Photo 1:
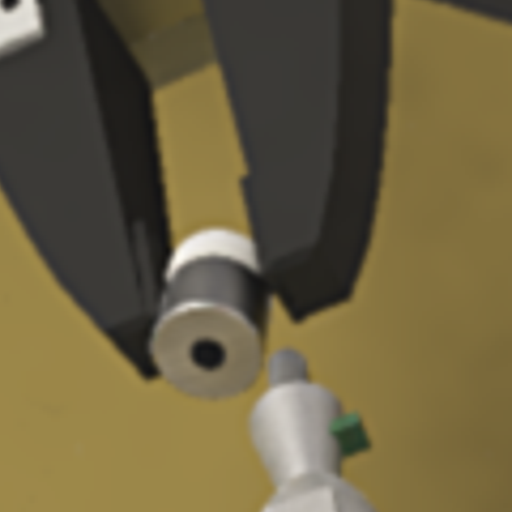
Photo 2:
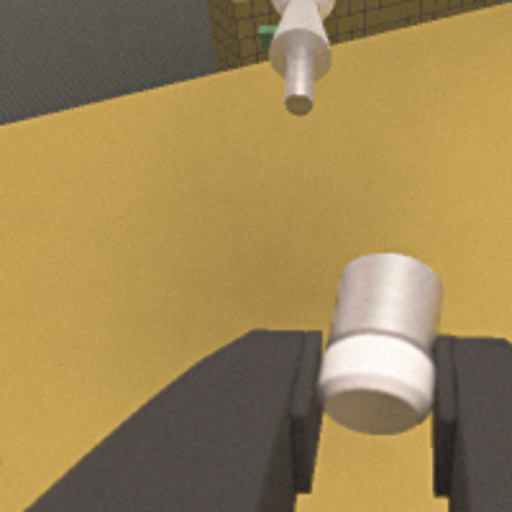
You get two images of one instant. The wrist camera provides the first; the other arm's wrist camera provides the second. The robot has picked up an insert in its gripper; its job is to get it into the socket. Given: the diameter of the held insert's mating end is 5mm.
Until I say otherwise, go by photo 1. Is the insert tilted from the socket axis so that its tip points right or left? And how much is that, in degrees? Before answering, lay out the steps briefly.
Tip at (286, 365)
20 mm back along its center line: (303, 454)
If it were straight, that would be at (275, 460)
The difference has a component of 26.7 px right
At about 8.66 px/mm, that's 26.7 / 8.66 = 3.1 mm
Its rear end leans asin(3.1 / 20) = 9° that way, so its tip points left
Answer: left, 9°
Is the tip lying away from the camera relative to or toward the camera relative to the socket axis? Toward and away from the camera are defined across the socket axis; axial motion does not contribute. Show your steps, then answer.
Photo 1: tip at (286, 365), socket at (208, 354)
Photo 2: tip at (298, 104), socket at (392, 286)
Let g be the gap along the axis, d the offset away from photo 1's camera, and s the offset to the right in photo 1
s ≈ 10.9 mm
In photo 1 it looks -0.9 mm out along the axis: 0.55 g + 0.83 d - 0.04 s = -0.9
In photo 2 it looks 28.5 mm out along the axis: 0.79 g - 0.48 d - 0.39 s = 28.5
Solving: g = 29.3 mm, d = -20.0 mm
Answer: toward
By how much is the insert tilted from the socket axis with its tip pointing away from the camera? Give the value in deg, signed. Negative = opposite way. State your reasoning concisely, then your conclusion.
Tip at (286, 365)
20 mm back along its center line: (303, 454)
If it were straight, that would be at (275, 460)
The difference has a component of 10.0 px toward the camera
At about 6.93 px/mm, that's 10.0 / 6.93 = 1.4 mm
Its rear end leans asin(1.4 / 20) = 4° that way, so its tip points away from the camera
Answer: +4
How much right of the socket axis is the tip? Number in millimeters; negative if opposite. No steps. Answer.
+10.9
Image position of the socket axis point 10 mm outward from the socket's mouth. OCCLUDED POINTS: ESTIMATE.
(200, 391)
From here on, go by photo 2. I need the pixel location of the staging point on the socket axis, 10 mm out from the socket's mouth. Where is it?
(399, 240)
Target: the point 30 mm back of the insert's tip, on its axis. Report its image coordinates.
(302, 7)
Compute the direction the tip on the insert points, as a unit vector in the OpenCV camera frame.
[0.06, 0.82, -0.56]
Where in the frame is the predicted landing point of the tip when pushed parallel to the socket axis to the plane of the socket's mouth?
(262, 229)
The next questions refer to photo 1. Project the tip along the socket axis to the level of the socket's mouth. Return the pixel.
(300, 250)
